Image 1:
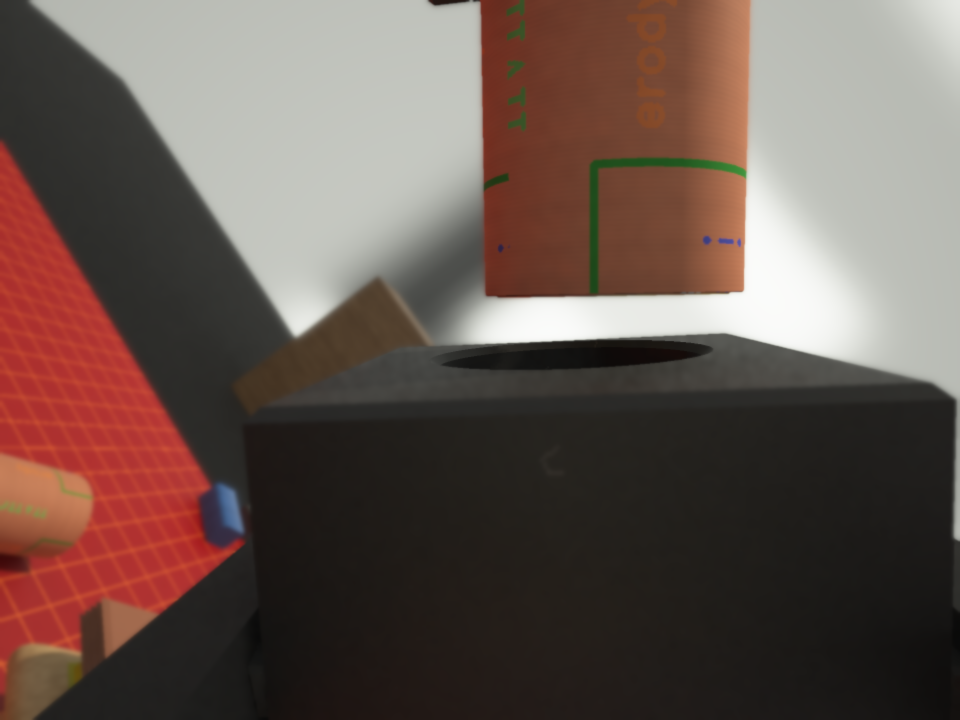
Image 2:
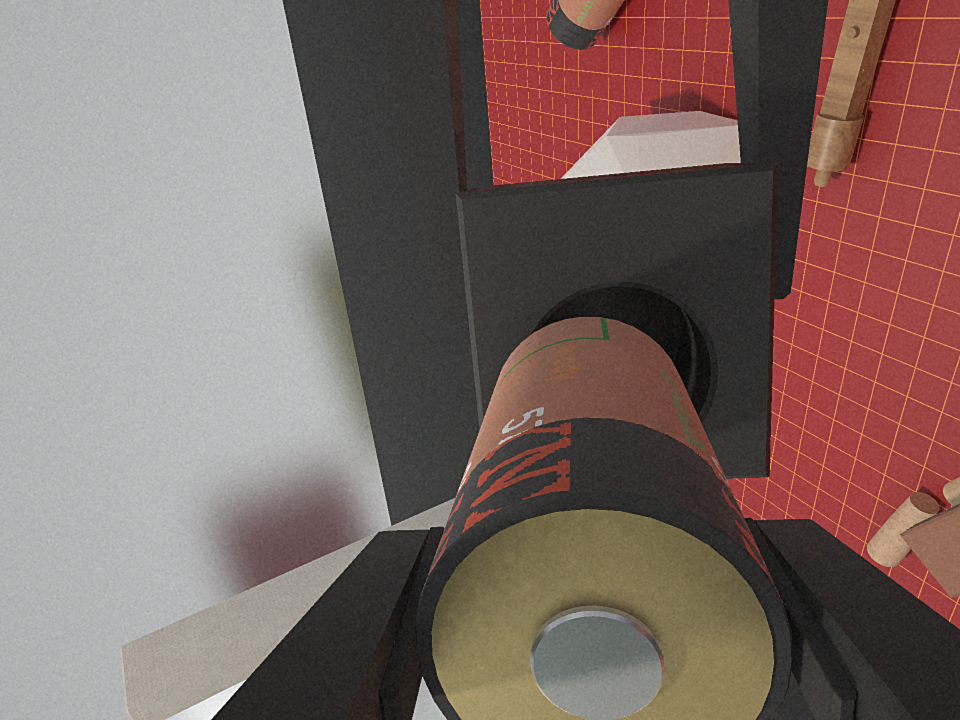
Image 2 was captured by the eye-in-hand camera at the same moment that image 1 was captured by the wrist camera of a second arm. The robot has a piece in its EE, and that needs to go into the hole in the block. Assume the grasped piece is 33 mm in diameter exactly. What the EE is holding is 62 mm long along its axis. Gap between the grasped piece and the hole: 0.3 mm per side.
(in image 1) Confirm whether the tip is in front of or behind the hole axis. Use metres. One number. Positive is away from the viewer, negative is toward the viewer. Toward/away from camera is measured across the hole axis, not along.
0.0033

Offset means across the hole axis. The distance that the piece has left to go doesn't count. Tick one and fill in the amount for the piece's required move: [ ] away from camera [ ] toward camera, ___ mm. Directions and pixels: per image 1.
Toward camera, 3.3 mm

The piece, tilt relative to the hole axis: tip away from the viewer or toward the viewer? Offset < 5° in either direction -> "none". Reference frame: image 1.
none

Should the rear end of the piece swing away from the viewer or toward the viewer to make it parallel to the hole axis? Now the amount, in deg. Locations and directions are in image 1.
toward, 1°

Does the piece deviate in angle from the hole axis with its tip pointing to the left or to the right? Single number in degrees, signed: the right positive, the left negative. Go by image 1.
-2

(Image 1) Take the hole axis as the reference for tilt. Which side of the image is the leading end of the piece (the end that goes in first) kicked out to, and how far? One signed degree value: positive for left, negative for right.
2°

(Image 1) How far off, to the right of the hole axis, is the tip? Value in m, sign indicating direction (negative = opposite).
0.0057
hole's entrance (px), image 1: x=567, y=352
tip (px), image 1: x=609, y=296
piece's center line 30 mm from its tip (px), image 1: x=610, y=59
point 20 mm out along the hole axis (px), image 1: x=561, y=194
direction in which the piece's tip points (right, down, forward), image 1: [0.02, 1.00, 0.09]
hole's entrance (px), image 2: x=617, y=378
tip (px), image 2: x=587, y=407
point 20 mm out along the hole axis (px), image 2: x=629, y=417
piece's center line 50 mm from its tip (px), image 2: x=593, y=582
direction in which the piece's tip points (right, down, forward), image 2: [0.14, -0.30, 0.94]
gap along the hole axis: 0.0068 m
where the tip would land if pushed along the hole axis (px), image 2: x=585, y=394
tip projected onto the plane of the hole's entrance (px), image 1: x=611, y=348

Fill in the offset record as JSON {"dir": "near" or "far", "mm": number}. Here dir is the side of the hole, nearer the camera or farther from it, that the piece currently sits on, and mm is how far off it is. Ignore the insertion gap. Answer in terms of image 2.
{"dir": "far", "mm": 2.0}
